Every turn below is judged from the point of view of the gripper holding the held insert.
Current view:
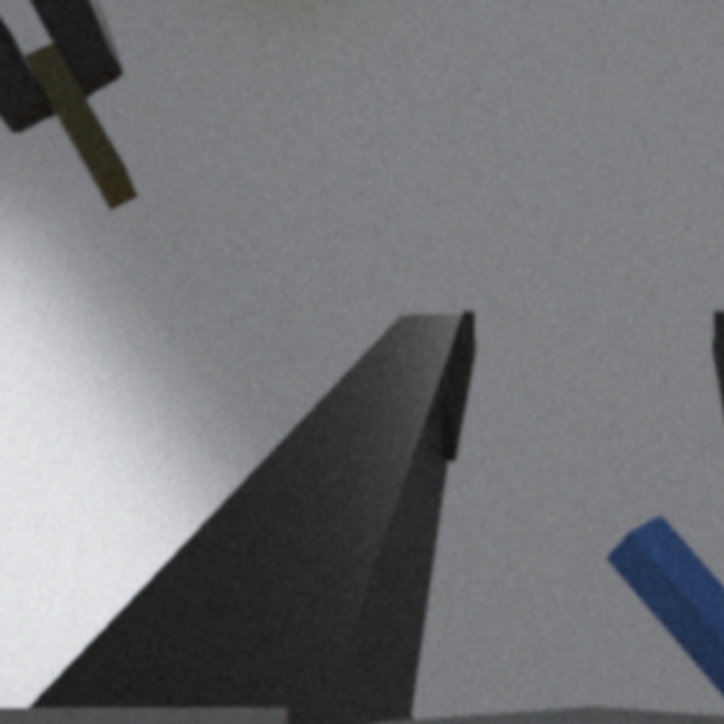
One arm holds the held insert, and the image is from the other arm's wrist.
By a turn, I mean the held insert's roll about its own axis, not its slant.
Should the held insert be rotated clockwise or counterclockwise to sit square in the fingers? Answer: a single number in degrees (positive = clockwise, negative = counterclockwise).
7
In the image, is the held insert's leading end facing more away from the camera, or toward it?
Toward
